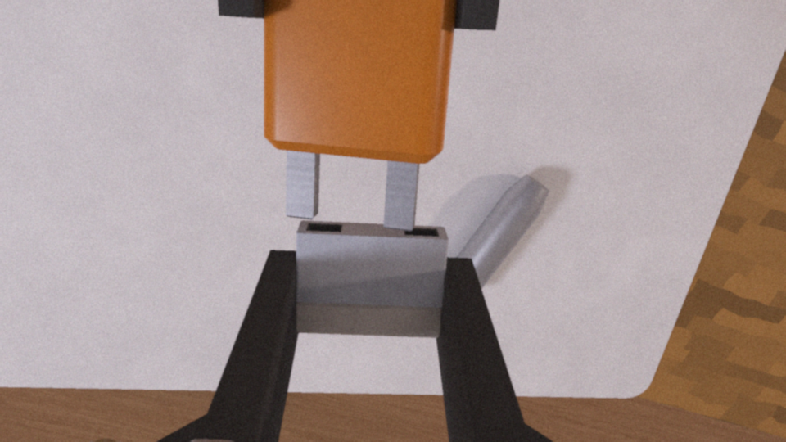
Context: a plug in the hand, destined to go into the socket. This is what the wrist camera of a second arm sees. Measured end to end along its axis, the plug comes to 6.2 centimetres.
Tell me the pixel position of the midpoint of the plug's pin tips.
(350, 222)
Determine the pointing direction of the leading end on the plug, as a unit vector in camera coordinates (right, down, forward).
[-0.06, 0.95, 0.30]
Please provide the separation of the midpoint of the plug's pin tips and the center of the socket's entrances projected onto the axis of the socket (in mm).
2.8 mm
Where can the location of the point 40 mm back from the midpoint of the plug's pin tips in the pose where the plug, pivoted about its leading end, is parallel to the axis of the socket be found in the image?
(357, 32)
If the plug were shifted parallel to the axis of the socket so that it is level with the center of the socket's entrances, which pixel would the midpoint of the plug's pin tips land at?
(349, 233)
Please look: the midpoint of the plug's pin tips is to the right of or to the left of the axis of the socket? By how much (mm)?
left, 5.2 mm
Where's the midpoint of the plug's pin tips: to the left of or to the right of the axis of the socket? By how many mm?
left, 5.2 mm
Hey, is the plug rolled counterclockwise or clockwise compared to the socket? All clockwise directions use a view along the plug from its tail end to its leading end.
clockwise
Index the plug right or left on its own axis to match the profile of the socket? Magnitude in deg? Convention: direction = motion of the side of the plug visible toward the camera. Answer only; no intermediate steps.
right, 11.8°
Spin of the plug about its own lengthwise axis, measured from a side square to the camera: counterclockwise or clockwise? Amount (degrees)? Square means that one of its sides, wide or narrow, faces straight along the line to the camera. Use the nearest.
clockwise, 13.2°
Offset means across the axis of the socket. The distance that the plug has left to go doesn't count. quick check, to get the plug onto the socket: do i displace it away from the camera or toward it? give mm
away from the camera, 3.6 mm
